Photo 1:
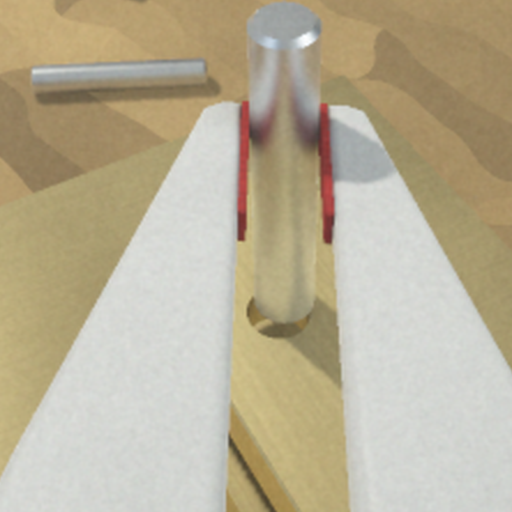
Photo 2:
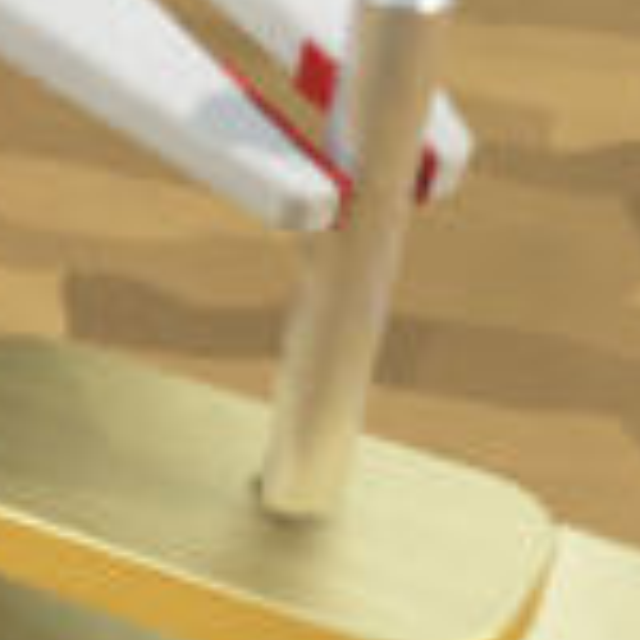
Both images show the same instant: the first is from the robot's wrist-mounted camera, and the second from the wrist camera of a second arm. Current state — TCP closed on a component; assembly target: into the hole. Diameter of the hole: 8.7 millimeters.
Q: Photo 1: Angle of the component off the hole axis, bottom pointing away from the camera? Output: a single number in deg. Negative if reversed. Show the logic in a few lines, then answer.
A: If it were straight, the component would be seen about 36° from end-on
It's seen about 37° from end-on
Its top leans 37 - 36 = 1° away from the camera, so its bottom points toward the camera
Final answer: -1

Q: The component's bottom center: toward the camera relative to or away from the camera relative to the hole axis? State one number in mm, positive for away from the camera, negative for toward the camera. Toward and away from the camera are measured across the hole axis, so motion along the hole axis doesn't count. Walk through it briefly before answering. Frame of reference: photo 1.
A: Photo 1: bottom at (284, 301), hole at (278, 311)
Photo 2: bottom at (298, 497), hole at (296, 489)
Let g be the gap along the axis, d the offset away from photo 1's camera, and s the offset to the right in photo 1
s ≈ 0.7 mm
In photo 1 it looks 1.4 mm out along the axis: 0.59 g + 0.81 d = 1.4
In photo 2 it looks -0.7 mm out along the axis: 0.82 g - 0.45 d - 0.35 s = -0.7
Solving: g = 0.3 mm, d = 1.5 mm
Final answer: +1.5

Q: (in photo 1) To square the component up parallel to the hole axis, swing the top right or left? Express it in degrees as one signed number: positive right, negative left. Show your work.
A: Bottom at (284, 301)
30 mm back along its center line: (284, 147)
If it were straight, that would be at (294, 149)
The difference has a component of 10.4 px left
At about 8.36 px/mm, that's 10.4 / 8.36 = 1.2 mm
Its top leans asin(1.2 / 30) = 2° that way, so its bottom points right
Final answer: +2

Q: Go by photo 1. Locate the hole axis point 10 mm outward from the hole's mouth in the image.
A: (281, 265)

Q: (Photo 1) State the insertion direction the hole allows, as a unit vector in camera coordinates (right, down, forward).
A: [-0.02, 0.76, 0.65]

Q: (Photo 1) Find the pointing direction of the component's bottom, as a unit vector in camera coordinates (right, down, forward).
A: [0.02, 0.77, 0.64]

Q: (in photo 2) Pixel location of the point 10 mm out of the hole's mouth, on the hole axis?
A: (310, 401)

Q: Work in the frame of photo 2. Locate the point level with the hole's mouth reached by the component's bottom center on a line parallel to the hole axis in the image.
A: (298, 500)

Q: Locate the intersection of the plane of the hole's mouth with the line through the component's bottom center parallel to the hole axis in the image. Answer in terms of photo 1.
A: (284, 302)
